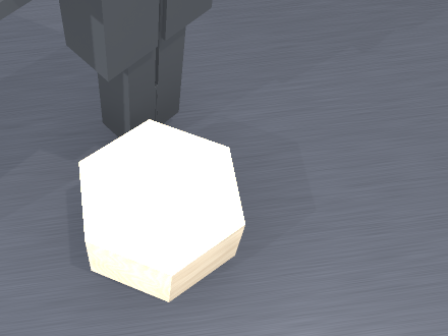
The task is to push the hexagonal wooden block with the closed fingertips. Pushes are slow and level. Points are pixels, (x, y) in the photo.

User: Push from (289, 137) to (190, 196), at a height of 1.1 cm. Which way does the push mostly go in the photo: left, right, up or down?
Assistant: left

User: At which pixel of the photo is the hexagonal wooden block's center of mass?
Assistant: (159, 210)

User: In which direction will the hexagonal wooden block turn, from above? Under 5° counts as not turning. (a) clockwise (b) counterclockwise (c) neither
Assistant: c
